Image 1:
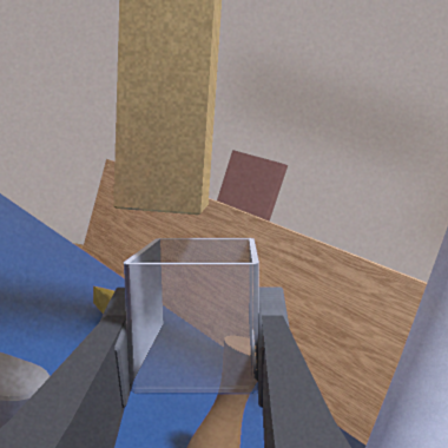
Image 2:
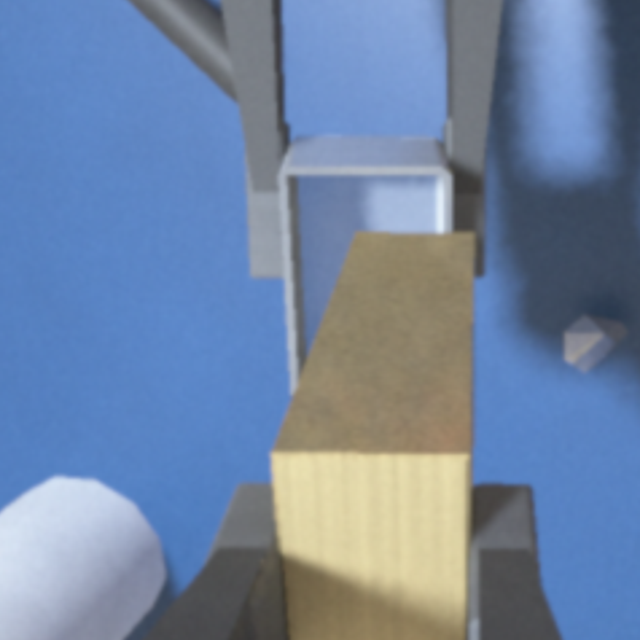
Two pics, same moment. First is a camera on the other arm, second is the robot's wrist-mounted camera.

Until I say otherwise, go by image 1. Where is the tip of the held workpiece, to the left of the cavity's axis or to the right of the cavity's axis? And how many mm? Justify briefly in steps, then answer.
Tip at (167, 207), cavity at (199, 248)
Gap along the axis ≈ 9.9 mm
Pushed straight in, it lands at (168, 247)
Its miss has a component of 30.5 px to the left
Scale that way ≈ 4.09 px/mm
Offset = 30.5 / 4.09 = 7.5 mm
So: left, 7.5 mm

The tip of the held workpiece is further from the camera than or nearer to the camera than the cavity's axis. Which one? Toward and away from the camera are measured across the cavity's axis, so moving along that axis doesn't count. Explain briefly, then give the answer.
Image 1: tip at (167, 207), cavity at (199, 248)
Image 2: tip at (417, 336), cavity at (368, 298)
Let g be the gap along the axis, d the offset away from image 1's camera, and s the offset to the right in image 1
s ≈ -7.5 mm
In image 1 it looks 10.3 mm out along the axis: 0.99 g + 0.14 d = 10.3
In image 2 it looks 5.8 mm out along the axis: 0.3 g + 0.94 d + 0.15 s = 5.8
Solving: g = 9.8 mm, d = 4.2 mm
So: further

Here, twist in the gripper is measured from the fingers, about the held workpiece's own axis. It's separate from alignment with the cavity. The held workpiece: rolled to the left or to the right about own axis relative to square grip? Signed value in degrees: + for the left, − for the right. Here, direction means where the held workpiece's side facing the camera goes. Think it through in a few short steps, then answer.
Across its tip, its midline runs from (131, 204) to (203, 209)
Square in the fingers, that would run from (131, 204) to (203, 209)
So it's rolled about 0°
So: 0

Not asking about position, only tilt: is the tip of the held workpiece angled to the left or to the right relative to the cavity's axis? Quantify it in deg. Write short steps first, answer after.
Tip at (167, 207)
30 mm back along its center line: (173, 77)
If it were straight, that would be at (163, 77)
The difference has a component of 10.3 px to the right
At about 4.33 px/mm, that's 10.3 / 4.33 = 2.4 mm
Its rear end leans asin(2.4 / 30) = 5° that way, so its tip points to the left
So: left, 5°
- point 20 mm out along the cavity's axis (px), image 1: (197, 164)
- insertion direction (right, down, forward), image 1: [0.00, 0.98, 0.20]
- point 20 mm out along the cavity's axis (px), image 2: (367, 338)
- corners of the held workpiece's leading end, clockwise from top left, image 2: (359, 233), (471, 234), (471, 431), (367, 431)
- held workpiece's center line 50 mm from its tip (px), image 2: (397, 470)
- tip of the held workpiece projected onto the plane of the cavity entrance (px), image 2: (415, 317)

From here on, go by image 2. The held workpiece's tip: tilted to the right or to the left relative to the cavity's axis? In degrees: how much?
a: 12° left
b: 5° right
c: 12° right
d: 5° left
b

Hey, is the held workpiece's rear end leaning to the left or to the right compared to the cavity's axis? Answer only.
left

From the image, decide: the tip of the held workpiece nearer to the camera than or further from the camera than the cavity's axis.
further

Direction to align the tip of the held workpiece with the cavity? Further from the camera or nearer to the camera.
nearer
